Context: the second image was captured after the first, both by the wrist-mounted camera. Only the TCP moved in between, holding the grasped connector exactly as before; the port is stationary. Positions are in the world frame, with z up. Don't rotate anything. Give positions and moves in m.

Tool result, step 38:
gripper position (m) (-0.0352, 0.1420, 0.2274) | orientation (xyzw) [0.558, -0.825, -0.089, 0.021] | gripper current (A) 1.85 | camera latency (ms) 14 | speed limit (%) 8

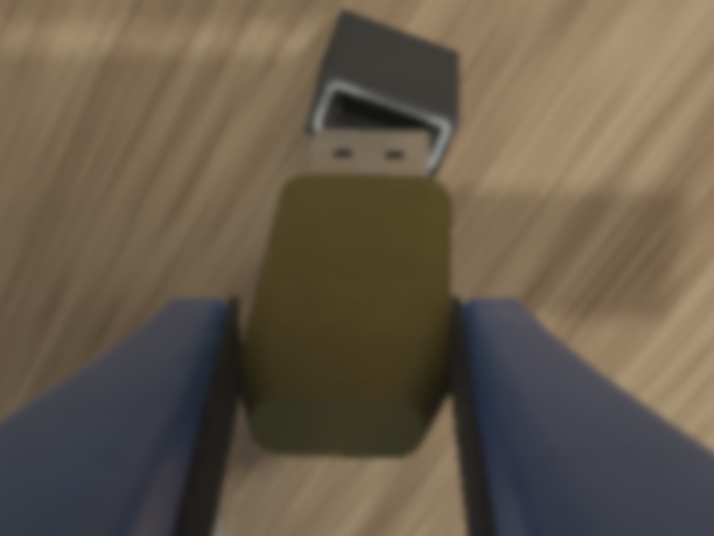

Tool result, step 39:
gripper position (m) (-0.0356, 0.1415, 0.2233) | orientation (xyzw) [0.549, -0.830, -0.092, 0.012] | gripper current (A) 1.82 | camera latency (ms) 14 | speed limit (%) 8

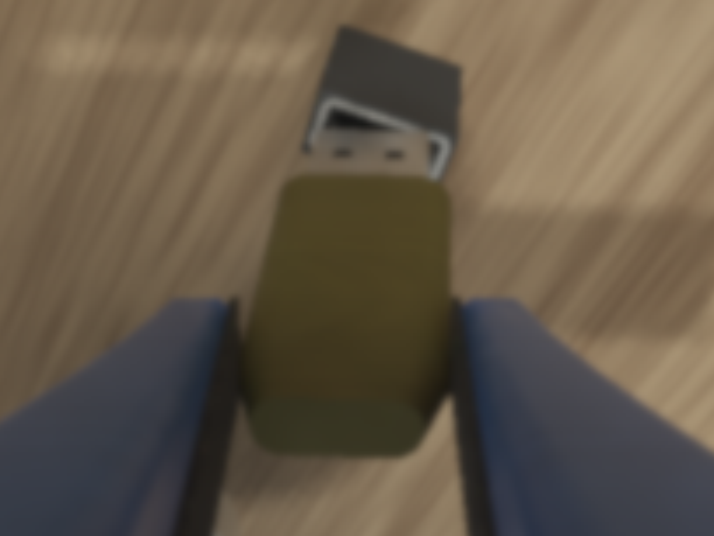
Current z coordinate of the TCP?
0.2233 m
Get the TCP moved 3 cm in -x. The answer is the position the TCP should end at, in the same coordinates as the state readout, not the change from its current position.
(-0.0656, 0.1415, 0.2233)
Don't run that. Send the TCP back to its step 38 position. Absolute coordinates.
(-0.0352, 0.1420, 0.2274)
